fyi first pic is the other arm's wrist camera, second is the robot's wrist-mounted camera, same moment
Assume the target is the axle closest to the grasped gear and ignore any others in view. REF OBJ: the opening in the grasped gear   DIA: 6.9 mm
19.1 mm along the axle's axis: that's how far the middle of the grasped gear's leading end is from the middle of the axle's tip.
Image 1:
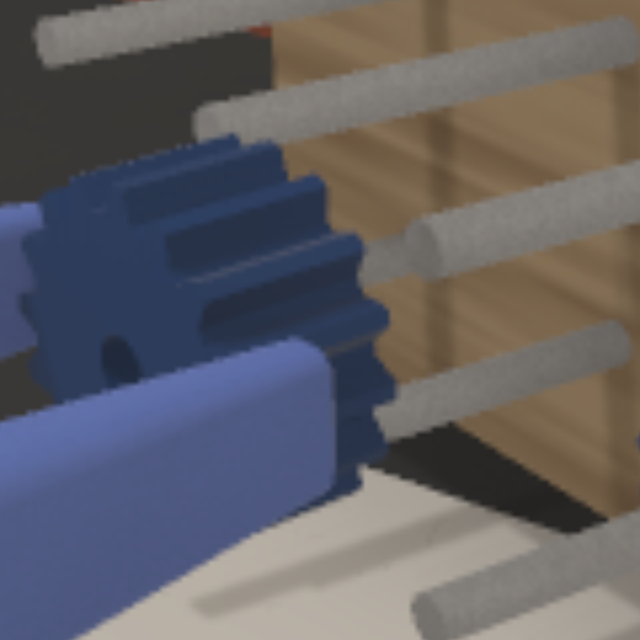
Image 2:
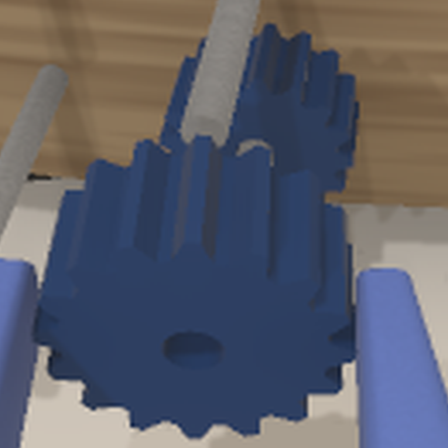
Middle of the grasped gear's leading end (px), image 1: x=274, y=319
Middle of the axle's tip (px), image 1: x=423, y=250
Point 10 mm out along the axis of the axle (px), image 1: x=338, y=273
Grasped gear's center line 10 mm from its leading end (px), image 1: x=187, y=349
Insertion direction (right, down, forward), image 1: [0.76, -0.20, 0.61]
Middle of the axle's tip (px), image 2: x=203, y=133
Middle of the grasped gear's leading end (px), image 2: x=202, y=243
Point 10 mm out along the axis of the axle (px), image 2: x=190, y=183
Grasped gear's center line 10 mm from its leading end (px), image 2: x=197, y=303
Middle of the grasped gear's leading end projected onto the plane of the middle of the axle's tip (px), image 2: x=227, y=143
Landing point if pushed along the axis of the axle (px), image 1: x=441, y=273
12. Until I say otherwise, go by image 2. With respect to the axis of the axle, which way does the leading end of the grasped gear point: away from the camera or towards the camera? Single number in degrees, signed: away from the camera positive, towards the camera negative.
1
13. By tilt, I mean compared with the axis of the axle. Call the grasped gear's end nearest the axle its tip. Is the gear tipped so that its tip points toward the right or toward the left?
Its tip points toward the left.
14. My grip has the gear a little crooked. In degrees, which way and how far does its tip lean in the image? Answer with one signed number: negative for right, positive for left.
6°
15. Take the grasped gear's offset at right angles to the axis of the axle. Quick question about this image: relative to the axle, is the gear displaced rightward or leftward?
It's displaced rightward.
